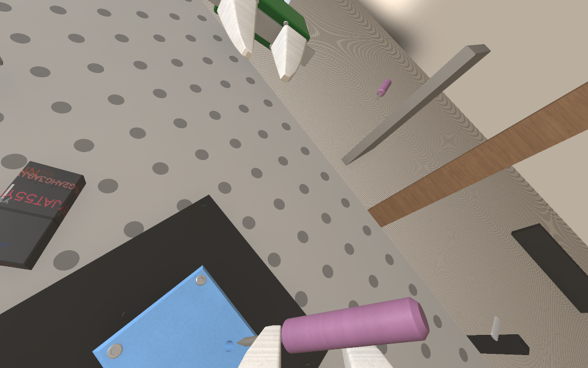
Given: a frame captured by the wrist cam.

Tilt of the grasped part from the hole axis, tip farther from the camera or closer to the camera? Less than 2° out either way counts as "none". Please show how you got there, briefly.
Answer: If it were straight, the grasped part would be seen about 17° from end-on
It's seen about 45° from end-on
Its tail end leans 45 - 17 = 28° farther from the camera, so its tip points closer to the camera
Answer: Closer
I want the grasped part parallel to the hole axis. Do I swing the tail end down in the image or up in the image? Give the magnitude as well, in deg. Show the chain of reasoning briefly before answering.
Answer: Tip at [237, 342]
50 mm back along its center line: [332, 329]
If it were straight, that would be at [284, 343]
The difference has a component of 17.0 px up in the image
At about 3.39 px/mm, that's 17.0 / 3.39 = 5.0 mm
Its tail end leans asin(5.0 / 50) = 6° that way, so its tip points down in the image
Answer: 6° down
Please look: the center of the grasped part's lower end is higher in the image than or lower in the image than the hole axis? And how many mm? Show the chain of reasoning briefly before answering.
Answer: Tip at [237, 342], hole at [229, 346]
Gap along the axis ≈ 1.4 mm
Pushed straight in, it lands at [236, 342]
Its miss has a component of 3.6 px up in the image
Scale that way ≈ 2.56 px/mm
Offset = 3.6 / 2.56 = 1.4 mm
Answer: 1.4 mm higher
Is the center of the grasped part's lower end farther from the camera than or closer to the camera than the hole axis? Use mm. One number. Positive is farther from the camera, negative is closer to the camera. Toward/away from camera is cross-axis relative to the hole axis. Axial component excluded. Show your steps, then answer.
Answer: Tip at [237, 342], hole at [229, 346]
Gap along the axis ≈ 1.4 mm
Pushed straight in, it lands at [236, 342]
Its miss has a component of 6.7 px farther from the camera
Scale that way ≈ 2.08 px/mm
Offset = 6.7 / 2.08 = 3.2 mm
Answer: 3.2
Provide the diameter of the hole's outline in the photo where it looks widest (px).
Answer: 12
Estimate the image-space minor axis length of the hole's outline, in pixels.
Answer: 9
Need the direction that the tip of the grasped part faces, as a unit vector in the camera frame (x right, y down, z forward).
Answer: [-0.80, 0.39, 0.45]
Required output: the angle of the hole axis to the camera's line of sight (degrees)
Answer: 16
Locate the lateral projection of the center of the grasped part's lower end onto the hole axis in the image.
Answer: [230, 346]
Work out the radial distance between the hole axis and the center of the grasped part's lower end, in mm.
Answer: 3.5
